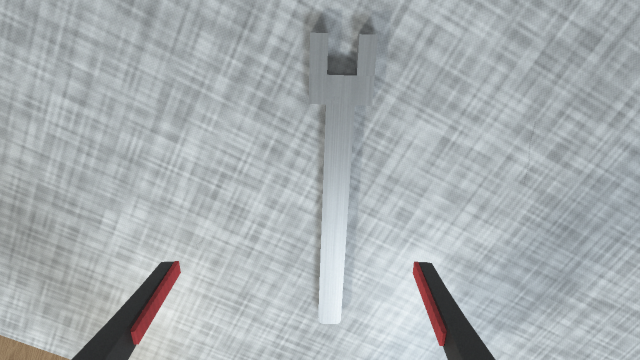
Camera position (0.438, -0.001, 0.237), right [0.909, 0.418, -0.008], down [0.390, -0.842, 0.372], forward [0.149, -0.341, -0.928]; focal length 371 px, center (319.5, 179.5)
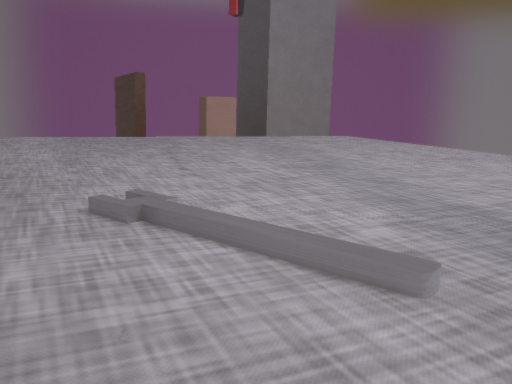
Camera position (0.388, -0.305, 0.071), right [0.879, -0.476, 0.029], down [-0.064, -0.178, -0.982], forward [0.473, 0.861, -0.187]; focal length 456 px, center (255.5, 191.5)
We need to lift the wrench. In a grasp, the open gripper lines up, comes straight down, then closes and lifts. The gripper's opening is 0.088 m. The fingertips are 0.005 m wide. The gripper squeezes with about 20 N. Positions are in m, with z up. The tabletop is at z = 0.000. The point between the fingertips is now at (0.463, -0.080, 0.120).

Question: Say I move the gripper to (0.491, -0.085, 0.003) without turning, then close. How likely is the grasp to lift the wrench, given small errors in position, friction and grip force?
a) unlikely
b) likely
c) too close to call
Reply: b

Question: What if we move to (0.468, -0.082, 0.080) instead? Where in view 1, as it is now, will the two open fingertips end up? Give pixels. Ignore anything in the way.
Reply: (217, 224) and (400, 225)

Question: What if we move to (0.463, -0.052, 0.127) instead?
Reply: (197, 214) and (461, 214)

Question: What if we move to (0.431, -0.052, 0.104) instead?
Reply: (136, 154) and (367, 155)

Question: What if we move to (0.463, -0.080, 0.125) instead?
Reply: (175, 275) and (416, 275)

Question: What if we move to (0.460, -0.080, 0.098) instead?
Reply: (190, 233) and (394, 233)

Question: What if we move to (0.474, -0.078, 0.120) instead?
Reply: (209, 272) and (440, 272)

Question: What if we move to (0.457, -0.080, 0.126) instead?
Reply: (155, 270) and (400, 271)

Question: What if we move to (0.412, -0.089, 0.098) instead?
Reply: (74, 209) and (284, 209)
